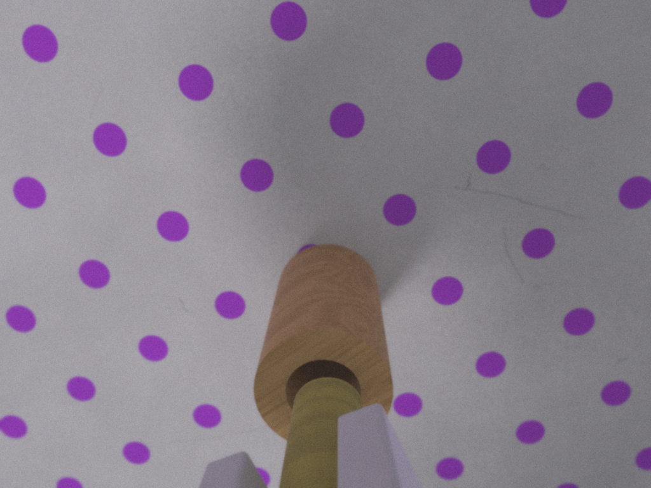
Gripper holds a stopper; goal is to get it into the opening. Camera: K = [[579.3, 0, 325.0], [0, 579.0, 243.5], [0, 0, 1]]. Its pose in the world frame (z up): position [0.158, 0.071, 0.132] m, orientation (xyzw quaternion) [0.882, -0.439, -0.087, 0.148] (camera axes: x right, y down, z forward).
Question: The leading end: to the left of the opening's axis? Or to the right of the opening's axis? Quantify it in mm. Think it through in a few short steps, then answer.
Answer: Leading end at (328, 407), opening at (323, 392)
Gap along the axis ≈ 4.8 mm
Pushed straight in, it lands at (328, 390)
Its miss has a component of 5.2 px to the right
Scale that way ≈ 5.63 px/mm
Offset = 5.2 / 5.63 = 0.9 mm
=> Right, 0.9 mm
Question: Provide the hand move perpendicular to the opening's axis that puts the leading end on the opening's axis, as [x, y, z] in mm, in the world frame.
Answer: [-0.9, 0.5, 0.0]
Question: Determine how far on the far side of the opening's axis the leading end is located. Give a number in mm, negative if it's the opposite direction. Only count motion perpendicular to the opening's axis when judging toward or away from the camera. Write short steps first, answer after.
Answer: Leading end at (328, 407), opening at (323, 392)
Gap along the axis ≈ 4.8 mm
Pushed straight in, it lands at (328, 390)
Its miss has a component of 1.9 px nearer to the camera
Scale that way ≈ 4.81 px/mm
Offset = 1.9 / 4.81 = 0.4 mm
=> -0.4
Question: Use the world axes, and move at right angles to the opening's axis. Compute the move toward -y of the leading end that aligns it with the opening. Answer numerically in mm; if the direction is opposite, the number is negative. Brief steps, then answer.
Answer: Move to the right ≈ -0.9 mm, along [0.57, -0.82, 0.00]
Move further from the camera ≈ 0.4 mm, along [-0.82, -0.57, 0.00]
y: -0.9 × -0.82 + 0.4 × -0.57 = 0.5 mm
=> -0.5
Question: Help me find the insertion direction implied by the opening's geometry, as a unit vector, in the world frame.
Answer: [0.00, 0.00, -1.00]
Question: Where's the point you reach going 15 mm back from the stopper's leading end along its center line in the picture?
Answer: (325, 469)
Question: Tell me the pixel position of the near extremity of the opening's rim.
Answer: (324, 359)
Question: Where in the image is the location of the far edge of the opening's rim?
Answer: (322, 424)
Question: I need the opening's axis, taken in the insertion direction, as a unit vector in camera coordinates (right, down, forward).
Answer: [0.02, -0.34, 0.94]
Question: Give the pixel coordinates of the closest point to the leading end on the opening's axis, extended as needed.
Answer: (322, 408)
